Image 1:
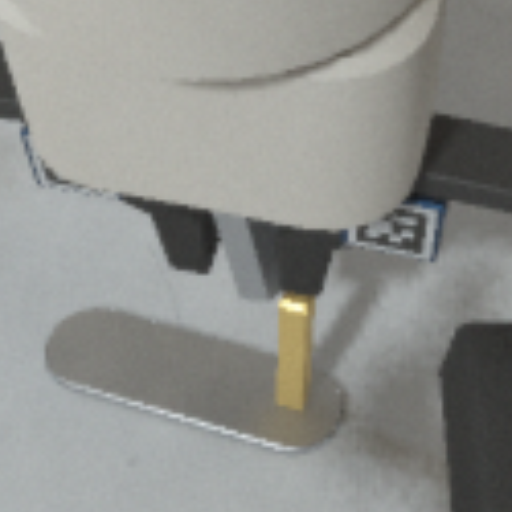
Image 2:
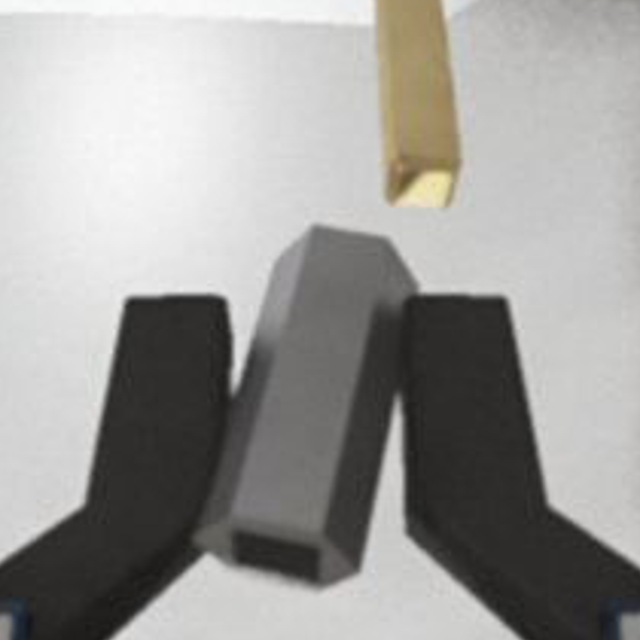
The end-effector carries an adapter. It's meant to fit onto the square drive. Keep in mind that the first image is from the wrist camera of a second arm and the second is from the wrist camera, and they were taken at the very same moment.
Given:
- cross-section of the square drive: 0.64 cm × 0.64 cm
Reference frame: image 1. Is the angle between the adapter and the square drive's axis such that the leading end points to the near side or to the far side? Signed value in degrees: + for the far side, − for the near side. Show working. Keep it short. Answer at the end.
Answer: If it were straight, the adapter would be seen about 40° from end-on
It's seen about 45° from end-on
Its tail end leans 45 - 40 = 5° to the far side, so its leading end points to the near side
Final answer: -5
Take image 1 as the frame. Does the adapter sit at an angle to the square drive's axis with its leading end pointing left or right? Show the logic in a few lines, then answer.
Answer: Leading end at x=262, y=281
10 mm back along its center line: x=253, y=247
If it were straight, that would be at x=262, y=249
The difference has a component of 9.9 px left
At about 5.03 px/mm, that's 9.9 / 5.03 = 2.0 mm
Its tail end leans asin(2.0 / 10) = 12° that way, so its leading end points right
Final answer: right
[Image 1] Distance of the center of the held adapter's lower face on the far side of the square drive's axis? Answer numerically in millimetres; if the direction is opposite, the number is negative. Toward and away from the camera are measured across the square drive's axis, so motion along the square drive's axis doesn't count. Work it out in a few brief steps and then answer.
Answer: Image 1: leading end at x=262, y=281, square drive at x=297, y=295
Image 2: leading end at x=348, y=269, square drive at x=423, y=189
Let g be the gap along the axis, d the offset away from image 1's camera, and s the offset to the right in image 1
s ≈ -7.3 mm
In image 1 it looks 2.6 mm out along the axis: 0.63 g + 0.77 d + 0.02 s = 2.6
In image 2 it looks 6.5 mm out along the axis: 0.74 g - 0.67 d - 0.07 s = 6.5
Solving: g = 6.5 mm, d = -1.8 mm
Final answer: -1.8
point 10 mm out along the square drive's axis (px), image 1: x=298, y=264
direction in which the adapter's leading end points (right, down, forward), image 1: [0.24, 0.58, 0.78]
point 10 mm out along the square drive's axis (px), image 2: x=430, y=278
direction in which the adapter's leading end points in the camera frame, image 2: [0.21, -0.83, 0.52]
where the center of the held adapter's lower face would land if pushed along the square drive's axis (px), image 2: x=346, y=214
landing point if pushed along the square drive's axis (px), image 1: x=262, y=301
